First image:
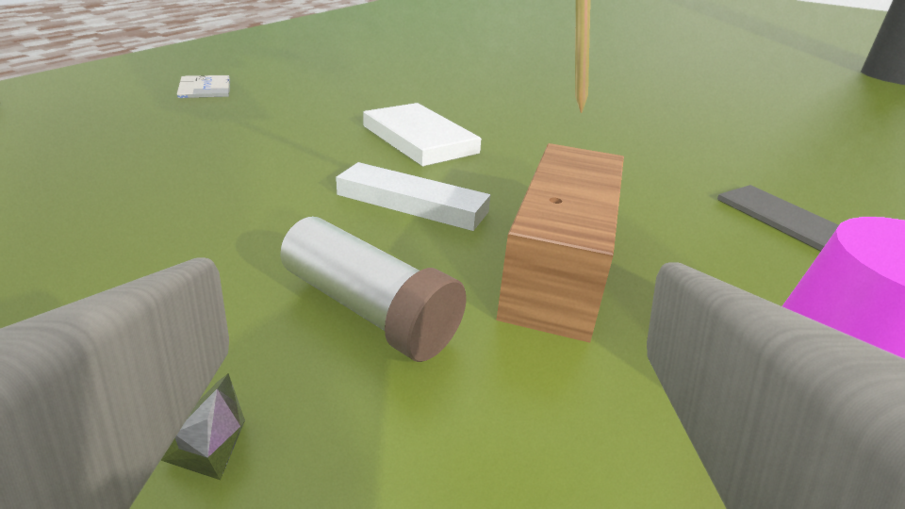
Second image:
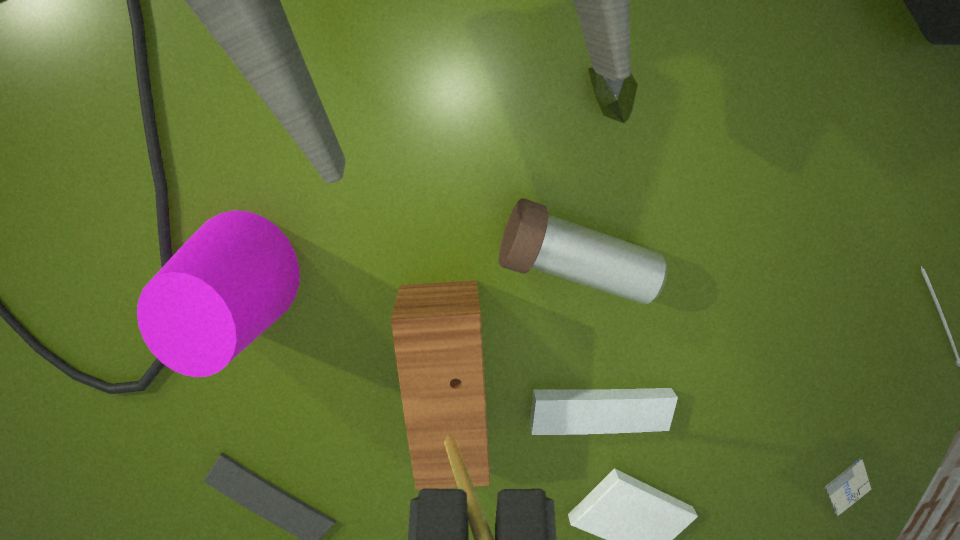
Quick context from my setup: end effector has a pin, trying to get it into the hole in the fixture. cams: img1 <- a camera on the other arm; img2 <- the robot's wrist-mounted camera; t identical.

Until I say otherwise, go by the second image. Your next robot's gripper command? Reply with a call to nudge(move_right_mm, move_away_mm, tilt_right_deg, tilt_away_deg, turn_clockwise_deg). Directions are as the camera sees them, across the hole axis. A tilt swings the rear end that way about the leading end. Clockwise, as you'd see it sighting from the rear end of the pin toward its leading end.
nudge(2.2, -0.7, -7, 15, 0)
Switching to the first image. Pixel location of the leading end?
x=581, y=112
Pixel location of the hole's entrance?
x=555, y=200
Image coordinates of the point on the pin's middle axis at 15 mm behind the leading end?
x=582, y=53
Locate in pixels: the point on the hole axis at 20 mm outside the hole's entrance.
x=568, y=128
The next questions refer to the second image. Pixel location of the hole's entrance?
x=455, y=383
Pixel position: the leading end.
x=448, y=435
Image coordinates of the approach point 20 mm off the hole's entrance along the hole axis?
x=456, y=423
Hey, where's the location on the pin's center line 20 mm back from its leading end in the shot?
x=459, y=468
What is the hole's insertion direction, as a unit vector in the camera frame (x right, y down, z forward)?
[-0.05, -0.33, 0.94]
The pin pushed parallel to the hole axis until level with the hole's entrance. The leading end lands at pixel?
x=448, y=385
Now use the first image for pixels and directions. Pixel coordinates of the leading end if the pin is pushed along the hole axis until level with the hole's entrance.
x=564, y=201
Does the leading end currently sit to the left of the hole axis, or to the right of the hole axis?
right
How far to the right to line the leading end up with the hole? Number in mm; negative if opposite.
-2.2
